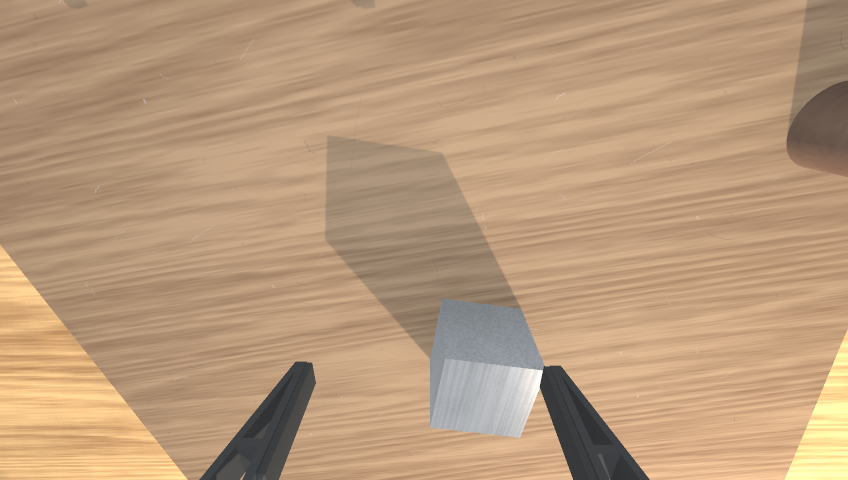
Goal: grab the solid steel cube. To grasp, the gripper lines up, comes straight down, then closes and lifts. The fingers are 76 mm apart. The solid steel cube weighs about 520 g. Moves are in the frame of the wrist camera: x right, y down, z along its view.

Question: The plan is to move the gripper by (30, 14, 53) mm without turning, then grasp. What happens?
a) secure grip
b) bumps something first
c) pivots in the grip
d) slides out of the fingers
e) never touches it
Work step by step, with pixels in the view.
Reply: Open fingertips: (410, 359) and (564, 361)
Their height above the table: 14 mm
Way in: clear.
The fingers overlap it by 26 mm from their tips.
Width at the pads: 41 mm
Once gripped, the pads press on it about 5° from head-on.
Weight: about 520 g
Center of mass: (478, 364), 4 mm horizontally from the middle of where it's gripped
The pads can hold that.
Answer: a
